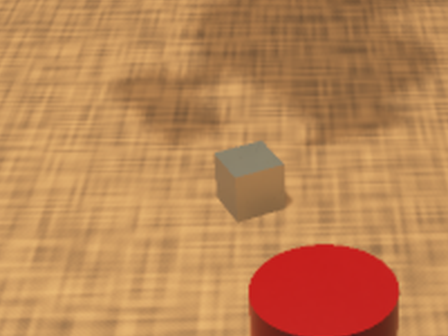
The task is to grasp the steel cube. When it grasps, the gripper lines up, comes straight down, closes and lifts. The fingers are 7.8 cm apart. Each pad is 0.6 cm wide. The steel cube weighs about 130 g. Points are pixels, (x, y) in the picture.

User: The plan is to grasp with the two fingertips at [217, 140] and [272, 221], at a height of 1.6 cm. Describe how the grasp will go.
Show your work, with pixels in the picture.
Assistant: Way in: clear.
The fingers overlap it by 0.9 cm from their tips.
Width at the pads: 2.5 cm
Once gripped, the pads press on it about 5° from head-on.
Weight: about 130 g
Center of mass: [249, 181], 0.4 cm horizontally from the middle of where it's gripped
The pads can hold that.
Answer: It's held firmly, and lifts cleanly.
